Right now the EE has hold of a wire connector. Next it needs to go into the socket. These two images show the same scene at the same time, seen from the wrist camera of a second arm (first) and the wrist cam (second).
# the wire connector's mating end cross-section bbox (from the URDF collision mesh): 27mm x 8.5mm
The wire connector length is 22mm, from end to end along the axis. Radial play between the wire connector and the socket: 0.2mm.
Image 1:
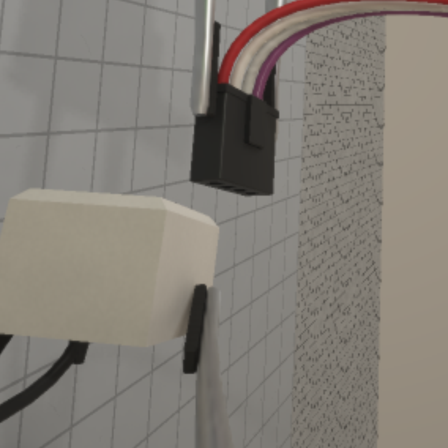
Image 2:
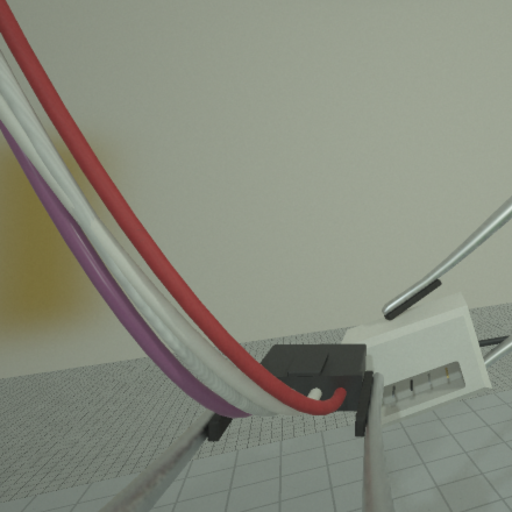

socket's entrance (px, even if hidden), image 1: (105, 202)
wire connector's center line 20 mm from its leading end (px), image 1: (238, 106)
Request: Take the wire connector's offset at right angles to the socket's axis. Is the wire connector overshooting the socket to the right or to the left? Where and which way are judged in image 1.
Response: right
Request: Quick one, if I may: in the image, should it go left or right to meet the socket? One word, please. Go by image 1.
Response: left
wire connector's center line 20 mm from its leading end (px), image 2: (304, 390)
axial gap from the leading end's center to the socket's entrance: 7.1 mm
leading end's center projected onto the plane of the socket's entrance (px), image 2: (323, 350)
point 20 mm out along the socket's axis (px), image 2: (422, 418)
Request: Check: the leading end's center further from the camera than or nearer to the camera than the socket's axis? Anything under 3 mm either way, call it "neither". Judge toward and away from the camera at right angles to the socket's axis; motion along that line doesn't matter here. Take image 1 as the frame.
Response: further
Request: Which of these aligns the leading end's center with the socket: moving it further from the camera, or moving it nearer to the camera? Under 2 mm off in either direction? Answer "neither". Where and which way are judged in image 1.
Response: nearer
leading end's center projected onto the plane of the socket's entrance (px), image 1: (230, 219)
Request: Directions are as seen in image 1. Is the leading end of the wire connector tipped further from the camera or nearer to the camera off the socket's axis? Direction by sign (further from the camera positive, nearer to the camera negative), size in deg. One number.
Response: -2
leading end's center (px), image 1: (234, 188)
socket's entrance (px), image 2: (420, 388)
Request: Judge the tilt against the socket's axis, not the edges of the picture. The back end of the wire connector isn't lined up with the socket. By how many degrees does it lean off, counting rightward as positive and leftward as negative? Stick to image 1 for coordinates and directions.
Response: -3°
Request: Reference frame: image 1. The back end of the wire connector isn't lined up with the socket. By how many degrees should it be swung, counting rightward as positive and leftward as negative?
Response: +3°
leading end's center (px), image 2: (319, 358)
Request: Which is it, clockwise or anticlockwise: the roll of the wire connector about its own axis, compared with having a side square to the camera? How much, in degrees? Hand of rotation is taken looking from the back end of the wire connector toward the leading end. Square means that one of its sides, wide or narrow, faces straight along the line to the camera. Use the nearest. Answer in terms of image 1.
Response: clockwise, 30 degrees
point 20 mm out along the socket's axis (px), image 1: (123, 106)
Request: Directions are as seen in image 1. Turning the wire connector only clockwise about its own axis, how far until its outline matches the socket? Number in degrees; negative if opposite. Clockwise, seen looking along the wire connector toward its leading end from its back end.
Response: -19
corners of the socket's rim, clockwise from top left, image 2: (374, 389), (458, 360), (466, 387), (382, 417)
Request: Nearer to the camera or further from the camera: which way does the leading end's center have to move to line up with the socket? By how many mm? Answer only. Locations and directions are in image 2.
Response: further, 6.6 mm
